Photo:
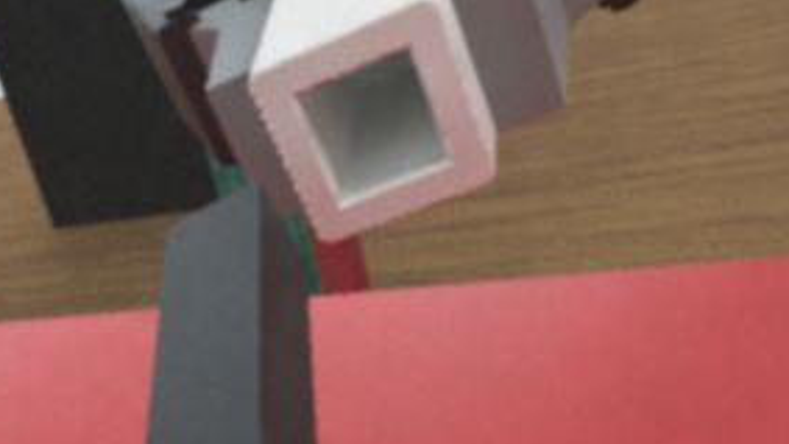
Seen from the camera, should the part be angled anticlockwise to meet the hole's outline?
No
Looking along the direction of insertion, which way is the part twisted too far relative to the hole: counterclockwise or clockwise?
counterclockwise
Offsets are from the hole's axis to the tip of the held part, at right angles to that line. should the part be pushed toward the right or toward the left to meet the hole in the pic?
toward the right
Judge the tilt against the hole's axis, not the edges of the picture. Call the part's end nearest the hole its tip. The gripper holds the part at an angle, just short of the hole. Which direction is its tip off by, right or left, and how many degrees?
Left, 7 degrees
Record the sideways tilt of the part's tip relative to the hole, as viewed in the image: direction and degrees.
Left, 7°
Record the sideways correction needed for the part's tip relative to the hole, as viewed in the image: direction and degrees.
Right, 7°
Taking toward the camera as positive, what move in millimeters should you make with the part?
14.4 mm
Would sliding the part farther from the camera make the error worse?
Yes
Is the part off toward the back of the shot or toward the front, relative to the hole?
Toward the back
